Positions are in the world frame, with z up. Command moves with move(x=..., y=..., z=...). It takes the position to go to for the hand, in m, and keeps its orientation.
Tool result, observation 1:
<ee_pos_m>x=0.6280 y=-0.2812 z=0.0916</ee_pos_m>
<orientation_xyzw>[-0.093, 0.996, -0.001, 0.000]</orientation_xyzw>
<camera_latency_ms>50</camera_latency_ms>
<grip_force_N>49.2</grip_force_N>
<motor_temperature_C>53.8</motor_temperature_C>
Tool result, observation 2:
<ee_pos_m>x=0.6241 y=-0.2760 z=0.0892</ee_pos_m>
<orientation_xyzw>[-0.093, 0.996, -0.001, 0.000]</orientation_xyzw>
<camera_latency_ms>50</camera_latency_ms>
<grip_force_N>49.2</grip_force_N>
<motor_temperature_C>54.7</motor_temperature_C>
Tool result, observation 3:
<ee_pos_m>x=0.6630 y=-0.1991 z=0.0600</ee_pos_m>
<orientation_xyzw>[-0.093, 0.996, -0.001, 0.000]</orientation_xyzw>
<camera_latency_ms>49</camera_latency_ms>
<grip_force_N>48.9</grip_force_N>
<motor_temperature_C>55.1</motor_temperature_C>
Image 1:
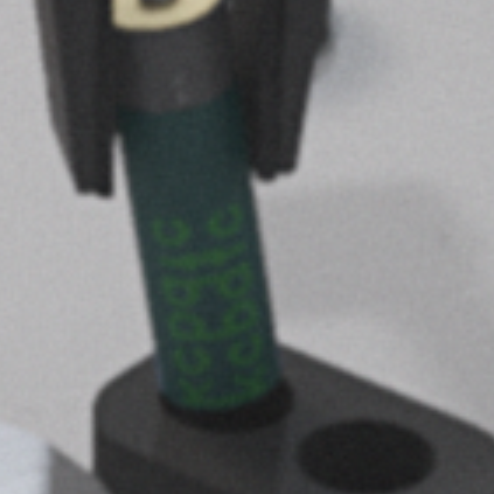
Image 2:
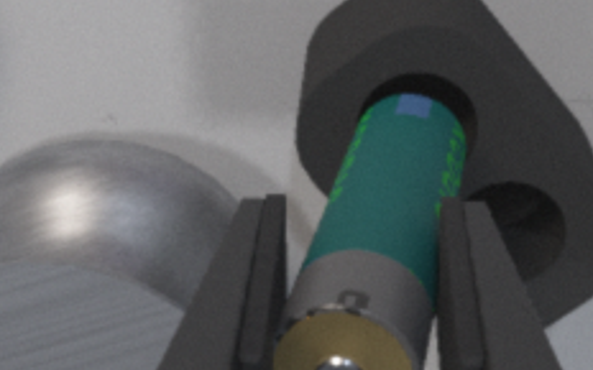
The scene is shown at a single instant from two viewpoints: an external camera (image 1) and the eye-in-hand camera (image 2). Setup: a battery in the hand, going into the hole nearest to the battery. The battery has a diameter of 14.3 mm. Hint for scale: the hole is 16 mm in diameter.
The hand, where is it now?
x=0.6630 y=-0.1991 z=0.0600
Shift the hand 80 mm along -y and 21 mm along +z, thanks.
move(x=0.6630, y=-0.2791, z=0.0810)
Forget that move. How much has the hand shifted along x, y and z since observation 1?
x=0.0350 y=0.0821 z=-0.0316
